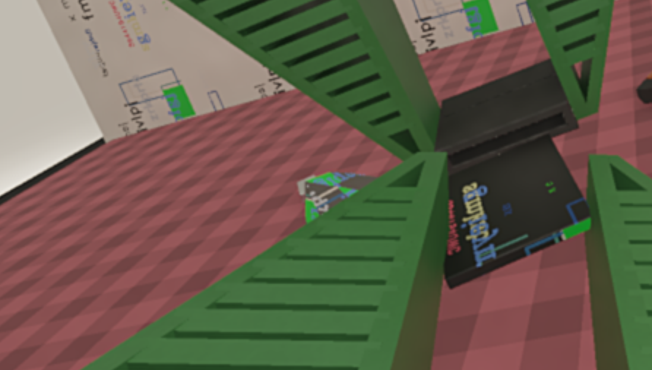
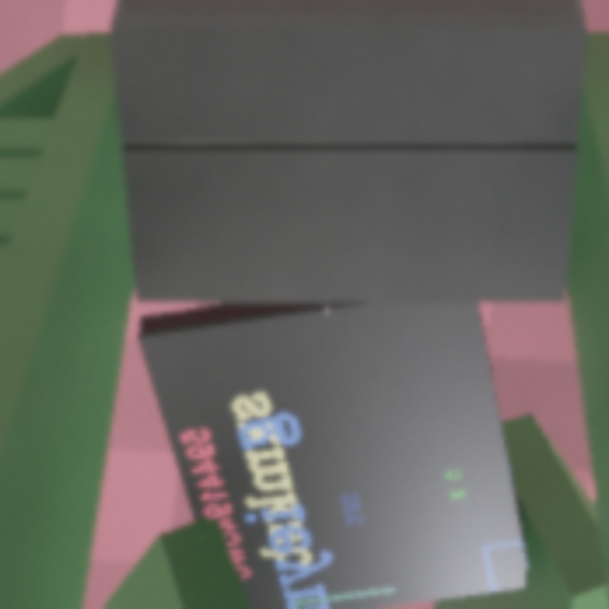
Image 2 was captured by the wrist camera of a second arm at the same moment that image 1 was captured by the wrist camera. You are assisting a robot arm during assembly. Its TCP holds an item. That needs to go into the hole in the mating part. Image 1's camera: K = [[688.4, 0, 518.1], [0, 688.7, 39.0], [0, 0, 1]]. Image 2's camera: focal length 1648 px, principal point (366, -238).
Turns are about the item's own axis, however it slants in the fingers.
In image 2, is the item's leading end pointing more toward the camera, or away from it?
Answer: Toward
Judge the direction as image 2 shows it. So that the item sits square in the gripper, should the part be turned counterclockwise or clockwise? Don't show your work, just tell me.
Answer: Counterclockwise
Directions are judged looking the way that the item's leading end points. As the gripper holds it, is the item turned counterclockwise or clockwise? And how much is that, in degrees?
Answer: 21 degrees counterclockwise
